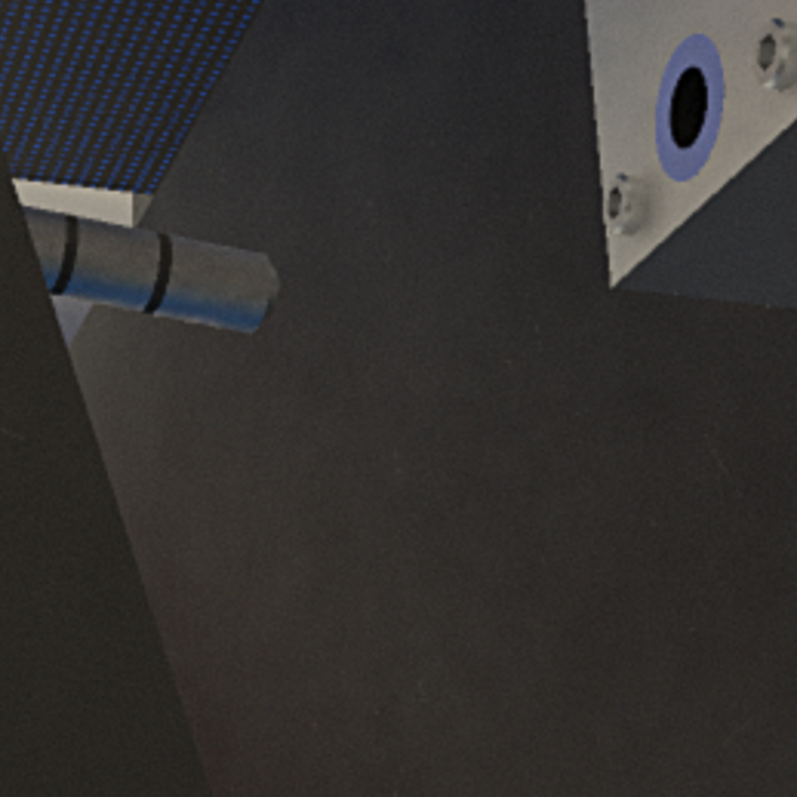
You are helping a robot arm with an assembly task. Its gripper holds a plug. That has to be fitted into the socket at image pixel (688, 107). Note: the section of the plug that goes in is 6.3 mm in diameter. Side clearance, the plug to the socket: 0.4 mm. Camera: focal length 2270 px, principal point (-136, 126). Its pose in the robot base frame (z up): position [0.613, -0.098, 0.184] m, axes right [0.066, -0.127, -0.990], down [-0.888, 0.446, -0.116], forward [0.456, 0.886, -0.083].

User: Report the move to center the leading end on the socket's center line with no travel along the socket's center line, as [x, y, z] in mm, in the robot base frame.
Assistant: [21.1, -0.9, 0.0]

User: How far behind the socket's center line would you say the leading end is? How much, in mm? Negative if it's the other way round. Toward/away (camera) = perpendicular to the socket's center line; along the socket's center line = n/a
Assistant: -8.9

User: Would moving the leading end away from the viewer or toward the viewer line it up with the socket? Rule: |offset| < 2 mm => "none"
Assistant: Away

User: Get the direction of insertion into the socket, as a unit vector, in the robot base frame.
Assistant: [0.00, 0.00, -1.00]

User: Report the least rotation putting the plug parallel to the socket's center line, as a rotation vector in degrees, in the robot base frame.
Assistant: [-5, -3, 0]

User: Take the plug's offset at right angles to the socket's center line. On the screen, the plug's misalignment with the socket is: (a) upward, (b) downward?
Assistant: (b) downward

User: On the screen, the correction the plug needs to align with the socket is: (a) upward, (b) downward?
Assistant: (a) upward

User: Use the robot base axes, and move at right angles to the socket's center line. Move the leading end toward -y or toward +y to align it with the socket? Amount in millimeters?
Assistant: 0.9 mm -y
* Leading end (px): (267, 295)
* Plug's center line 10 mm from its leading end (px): (146, 271)
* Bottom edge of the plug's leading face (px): (261, 323)
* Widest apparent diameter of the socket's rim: 84 px
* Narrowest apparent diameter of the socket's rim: 37 px
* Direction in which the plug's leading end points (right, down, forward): [0.97, 0.20, 0.14]
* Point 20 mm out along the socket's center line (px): (457, 79)
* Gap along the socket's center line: 36.2 mm
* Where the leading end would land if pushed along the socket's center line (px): (710, 345)
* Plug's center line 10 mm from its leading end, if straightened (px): (142, 281)
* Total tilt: 6.0 degrees
